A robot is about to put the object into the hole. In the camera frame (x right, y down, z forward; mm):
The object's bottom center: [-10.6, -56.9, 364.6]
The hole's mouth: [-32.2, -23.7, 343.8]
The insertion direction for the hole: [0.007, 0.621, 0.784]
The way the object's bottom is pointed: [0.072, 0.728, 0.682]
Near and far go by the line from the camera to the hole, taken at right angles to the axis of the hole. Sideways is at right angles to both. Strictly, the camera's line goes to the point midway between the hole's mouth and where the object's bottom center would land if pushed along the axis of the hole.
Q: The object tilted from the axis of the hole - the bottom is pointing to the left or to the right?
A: right
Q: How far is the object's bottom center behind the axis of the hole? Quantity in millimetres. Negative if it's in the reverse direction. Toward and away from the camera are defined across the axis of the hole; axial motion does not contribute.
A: 36.8
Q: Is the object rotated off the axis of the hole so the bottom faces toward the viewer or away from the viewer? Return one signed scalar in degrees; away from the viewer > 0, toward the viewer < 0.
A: -9
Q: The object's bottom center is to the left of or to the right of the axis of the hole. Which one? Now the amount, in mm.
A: 25.0 mm right
